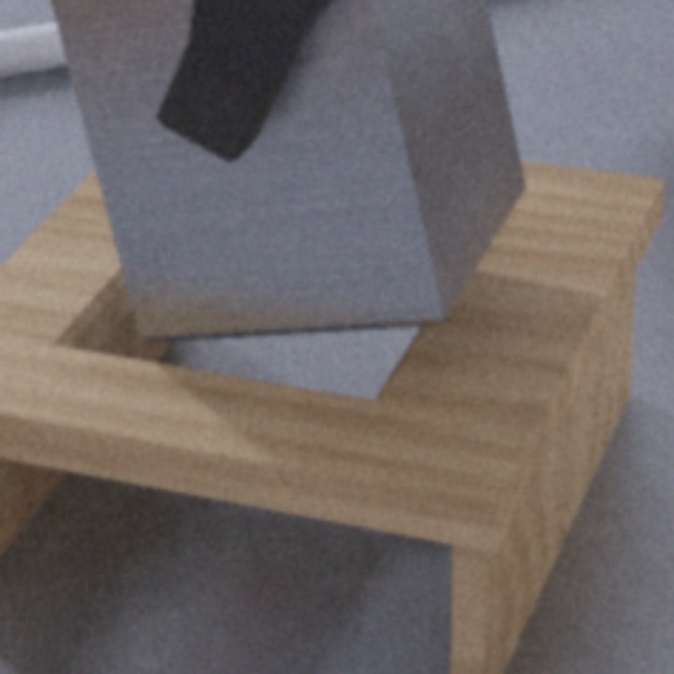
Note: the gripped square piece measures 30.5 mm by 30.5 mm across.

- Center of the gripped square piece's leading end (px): x=340, y=271
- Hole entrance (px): x=270, y=293
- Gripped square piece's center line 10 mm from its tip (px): x=318, y=177
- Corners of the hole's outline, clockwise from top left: x=183, y=207, x=465, y=247, x=372, y=393, x=65, y=341
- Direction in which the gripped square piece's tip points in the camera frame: [0.25, 0.93, 0.28]
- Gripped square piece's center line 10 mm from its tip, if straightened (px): x=339, y=179
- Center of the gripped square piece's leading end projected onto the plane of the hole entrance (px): x=341, y=305
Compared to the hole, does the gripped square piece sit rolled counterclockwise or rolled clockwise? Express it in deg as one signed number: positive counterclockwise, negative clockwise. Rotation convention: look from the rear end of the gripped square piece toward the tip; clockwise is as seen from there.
+1
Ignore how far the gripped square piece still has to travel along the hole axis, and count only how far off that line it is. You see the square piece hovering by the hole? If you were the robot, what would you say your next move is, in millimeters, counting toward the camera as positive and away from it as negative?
-2.7 mm
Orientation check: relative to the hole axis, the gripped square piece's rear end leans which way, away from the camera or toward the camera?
Away
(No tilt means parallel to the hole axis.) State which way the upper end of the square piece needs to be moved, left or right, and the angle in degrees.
Right, 12 degrees
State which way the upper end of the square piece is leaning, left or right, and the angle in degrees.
Left, 12 degrees
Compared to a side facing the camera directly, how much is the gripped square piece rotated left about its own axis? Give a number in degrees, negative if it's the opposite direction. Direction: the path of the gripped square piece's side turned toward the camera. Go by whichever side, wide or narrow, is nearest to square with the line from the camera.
+23
